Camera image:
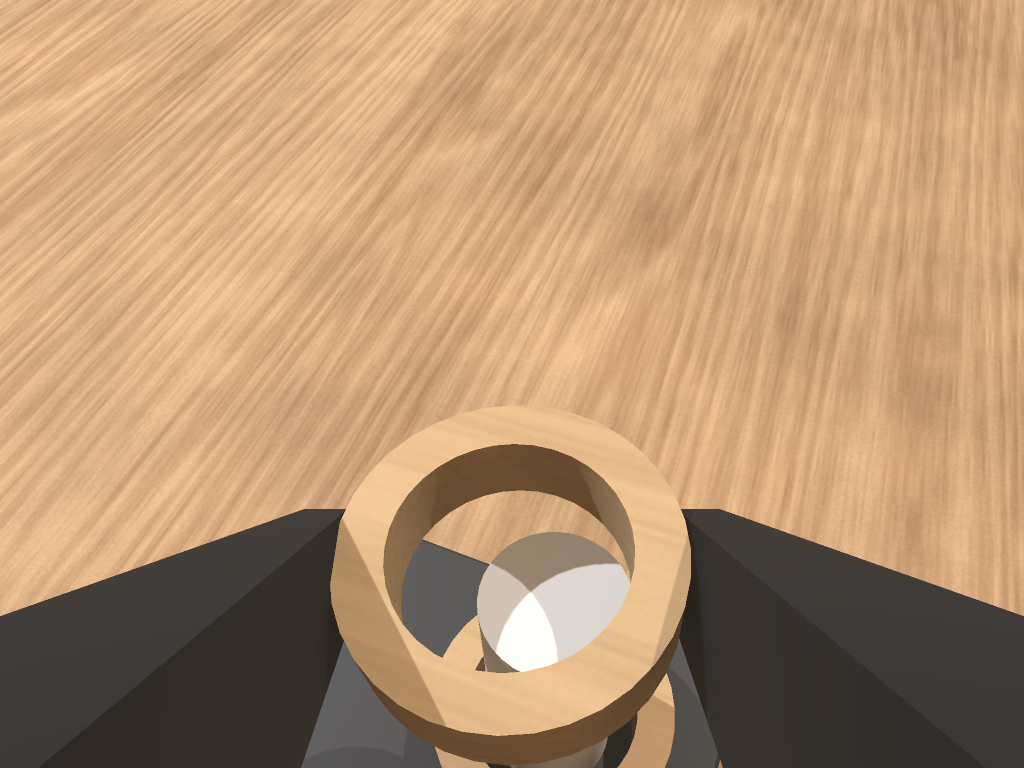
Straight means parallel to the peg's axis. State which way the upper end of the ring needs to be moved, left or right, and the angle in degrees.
Right, 3 degrees
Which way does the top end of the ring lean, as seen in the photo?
Left
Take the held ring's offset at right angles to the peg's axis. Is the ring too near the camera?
Yes
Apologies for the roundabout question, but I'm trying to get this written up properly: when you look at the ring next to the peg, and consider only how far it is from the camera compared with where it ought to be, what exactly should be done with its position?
Move it farther from the camera
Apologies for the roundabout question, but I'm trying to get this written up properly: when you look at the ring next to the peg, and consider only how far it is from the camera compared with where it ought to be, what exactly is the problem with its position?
It's too close to the camera
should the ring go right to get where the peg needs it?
yes
